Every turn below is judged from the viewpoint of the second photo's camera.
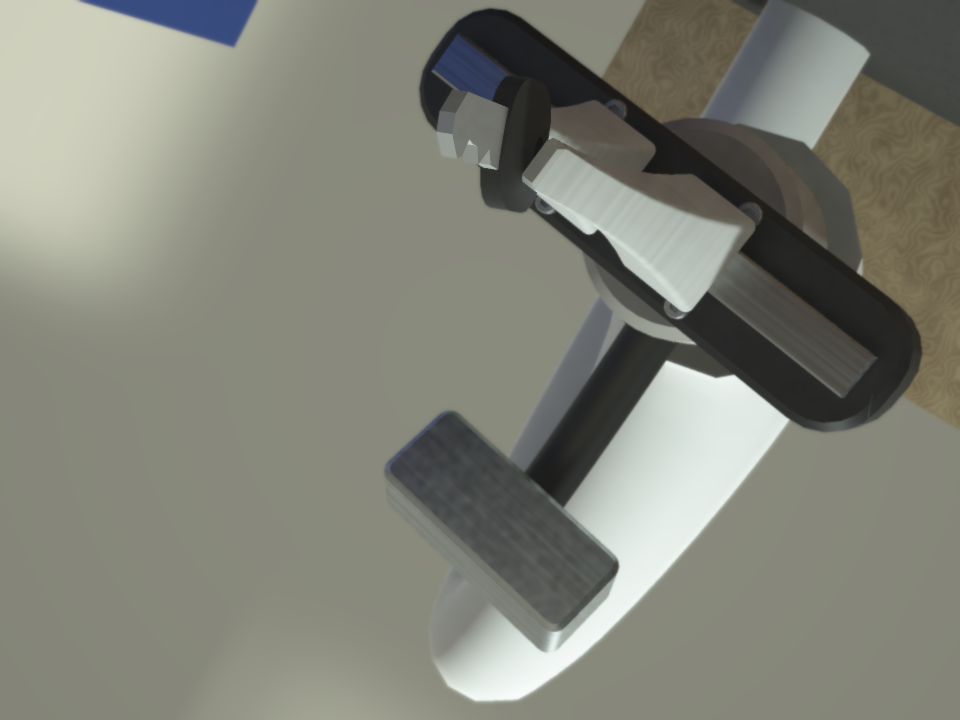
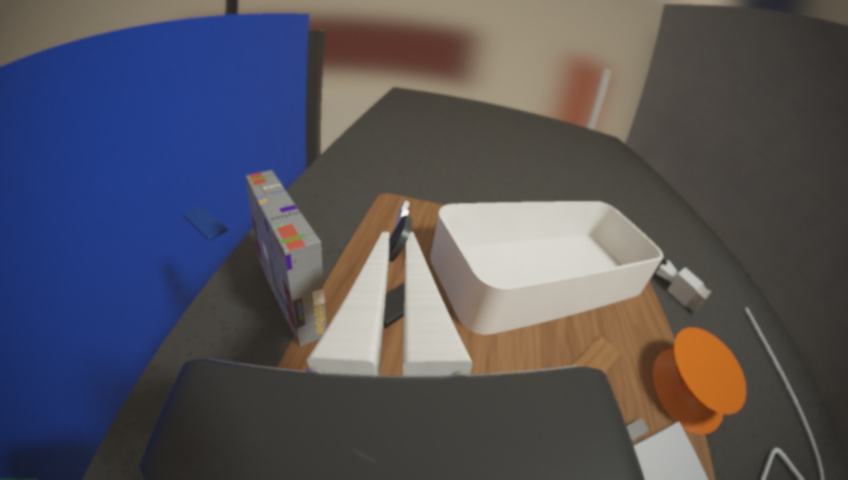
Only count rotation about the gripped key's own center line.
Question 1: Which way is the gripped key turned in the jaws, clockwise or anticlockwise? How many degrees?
Clockwise, 28°

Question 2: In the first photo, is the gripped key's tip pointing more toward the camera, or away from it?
Toward
